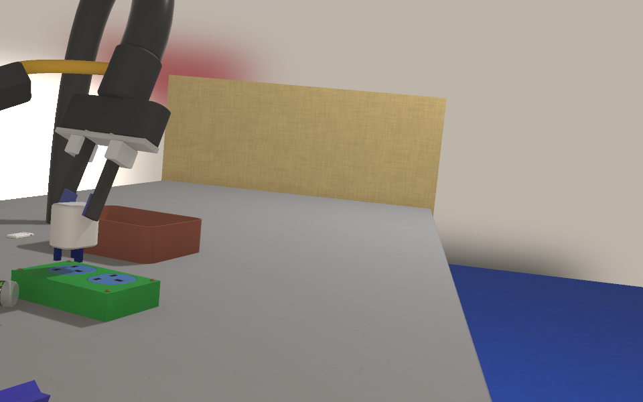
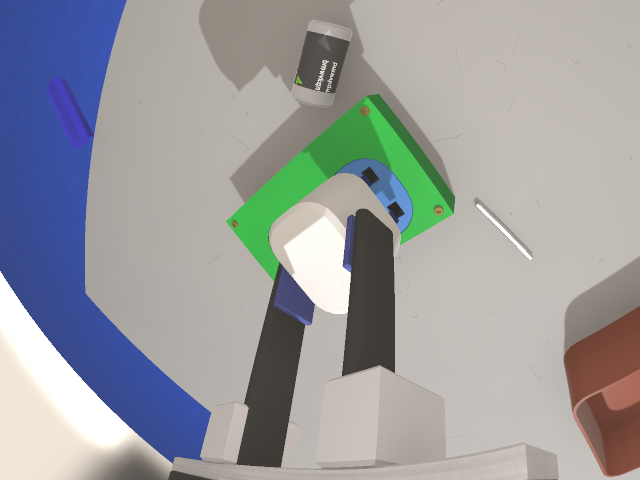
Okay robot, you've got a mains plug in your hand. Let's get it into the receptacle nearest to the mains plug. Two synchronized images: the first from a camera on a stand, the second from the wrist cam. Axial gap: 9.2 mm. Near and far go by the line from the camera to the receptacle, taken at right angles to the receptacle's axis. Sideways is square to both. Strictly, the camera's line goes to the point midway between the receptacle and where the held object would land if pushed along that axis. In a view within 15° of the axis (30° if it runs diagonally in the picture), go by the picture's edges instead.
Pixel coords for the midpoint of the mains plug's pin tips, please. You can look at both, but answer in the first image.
(72, 260)

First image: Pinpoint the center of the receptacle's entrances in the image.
(72, 269)

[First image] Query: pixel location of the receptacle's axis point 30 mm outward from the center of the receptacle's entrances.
(73, 240)

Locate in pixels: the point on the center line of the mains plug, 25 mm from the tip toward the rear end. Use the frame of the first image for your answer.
(74, 236)

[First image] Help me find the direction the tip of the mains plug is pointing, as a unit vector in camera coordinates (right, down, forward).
[-0.10, 0.99, 0.09]

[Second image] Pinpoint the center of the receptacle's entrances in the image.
(369, 202)

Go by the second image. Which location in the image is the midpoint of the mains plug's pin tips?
(364, 208)

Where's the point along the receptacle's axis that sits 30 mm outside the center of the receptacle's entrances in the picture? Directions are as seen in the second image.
(351, 224)

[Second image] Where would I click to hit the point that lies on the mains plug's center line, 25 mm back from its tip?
(349, 228)

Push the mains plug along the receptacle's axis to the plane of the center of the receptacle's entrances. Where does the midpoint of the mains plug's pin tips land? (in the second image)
(369, 202)

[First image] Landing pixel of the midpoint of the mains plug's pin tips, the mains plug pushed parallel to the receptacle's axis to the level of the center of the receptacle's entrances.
(72, 269)

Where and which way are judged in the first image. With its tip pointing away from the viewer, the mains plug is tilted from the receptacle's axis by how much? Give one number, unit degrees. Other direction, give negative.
0

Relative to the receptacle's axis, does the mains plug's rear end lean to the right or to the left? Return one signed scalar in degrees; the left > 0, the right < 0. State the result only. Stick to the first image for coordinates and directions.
0

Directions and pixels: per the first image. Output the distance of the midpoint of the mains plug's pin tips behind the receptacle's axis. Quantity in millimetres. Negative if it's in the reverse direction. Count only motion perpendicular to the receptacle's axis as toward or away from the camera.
0.0

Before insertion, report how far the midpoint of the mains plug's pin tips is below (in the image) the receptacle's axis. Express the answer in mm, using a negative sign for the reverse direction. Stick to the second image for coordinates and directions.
0.0

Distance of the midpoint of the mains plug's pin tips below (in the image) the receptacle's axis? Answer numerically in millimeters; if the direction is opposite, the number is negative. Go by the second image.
0.0
